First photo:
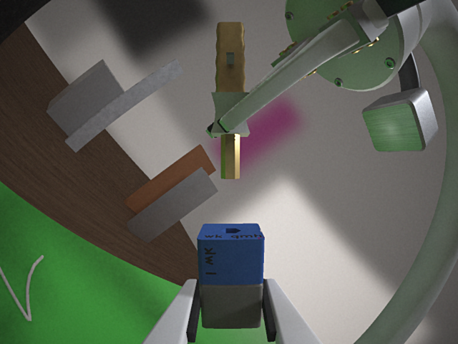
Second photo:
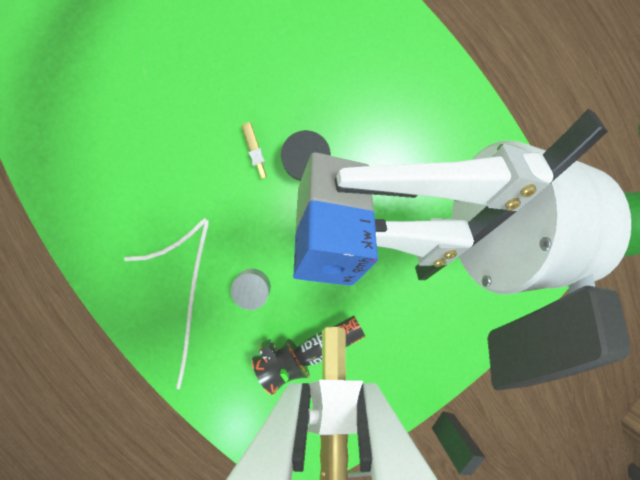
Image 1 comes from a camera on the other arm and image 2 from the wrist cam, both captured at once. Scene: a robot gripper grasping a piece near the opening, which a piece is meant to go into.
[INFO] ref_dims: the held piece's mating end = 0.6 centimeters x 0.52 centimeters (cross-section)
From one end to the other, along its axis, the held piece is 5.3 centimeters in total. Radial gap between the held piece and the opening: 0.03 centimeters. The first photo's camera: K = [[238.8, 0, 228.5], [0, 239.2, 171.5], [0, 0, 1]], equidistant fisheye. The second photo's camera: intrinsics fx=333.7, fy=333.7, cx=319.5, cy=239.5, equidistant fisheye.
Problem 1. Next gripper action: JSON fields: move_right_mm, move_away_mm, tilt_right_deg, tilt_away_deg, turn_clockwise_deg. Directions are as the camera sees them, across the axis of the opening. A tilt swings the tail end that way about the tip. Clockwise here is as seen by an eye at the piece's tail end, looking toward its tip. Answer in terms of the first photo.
{"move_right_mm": 0.0, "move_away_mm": 0.0, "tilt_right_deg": -1, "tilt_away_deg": 0, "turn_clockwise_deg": 0}
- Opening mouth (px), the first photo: (230, 230)
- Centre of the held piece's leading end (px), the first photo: (230, 178)
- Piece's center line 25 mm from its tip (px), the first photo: (230, 99)
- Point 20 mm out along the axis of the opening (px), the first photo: (230, 168)
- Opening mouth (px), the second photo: (333, 269)
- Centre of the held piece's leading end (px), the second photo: (333, 329)
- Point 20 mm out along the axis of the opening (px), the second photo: (333, 342)
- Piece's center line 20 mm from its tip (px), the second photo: (333, 408)
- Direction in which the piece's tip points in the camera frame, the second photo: [0.01, -0.87, 0.50]
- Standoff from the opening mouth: 16.7 mm
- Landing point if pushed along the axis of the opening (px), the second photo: (333, 269)
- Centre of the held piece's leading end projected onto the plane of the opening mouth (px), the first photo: (230, 230)
